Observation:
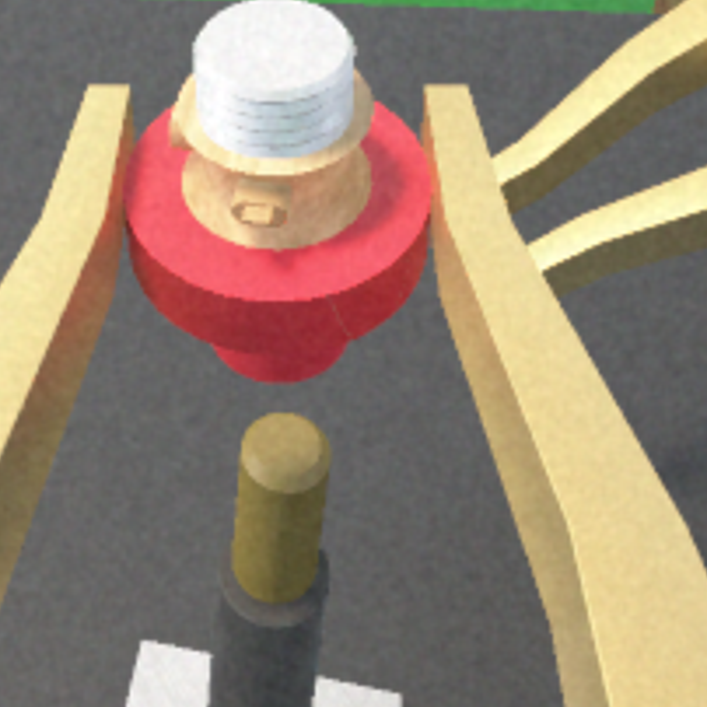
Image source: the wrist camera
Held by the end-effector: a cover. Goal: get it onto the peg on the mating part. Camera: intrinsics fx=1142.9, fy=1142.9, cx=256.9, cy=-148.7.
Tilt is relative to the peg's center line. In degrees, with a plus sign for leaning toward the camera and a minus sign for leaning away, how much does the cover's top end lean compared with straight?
+4.1°
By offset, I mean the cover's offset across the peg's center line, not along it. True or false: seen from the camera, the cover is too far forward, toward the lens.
True
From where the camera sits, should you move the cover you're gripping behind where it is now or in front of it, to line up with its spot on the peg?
Behind
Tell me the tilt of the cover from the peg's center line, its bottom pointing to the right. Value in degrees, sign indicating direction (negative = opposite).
4.5
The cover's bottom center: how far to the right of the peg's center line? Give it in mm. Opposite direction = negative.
-3
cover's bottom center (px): (279, 321)
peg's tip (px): (286, 443)
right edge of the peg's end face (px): (320, 448)
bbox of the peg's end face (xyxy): [252, 414, 320, 474]
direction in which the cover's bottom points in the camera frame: [0.02, 0.88, 0.47]
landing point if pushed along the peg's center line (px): (260, 523)
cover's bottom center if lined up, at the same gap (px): (306, 248)
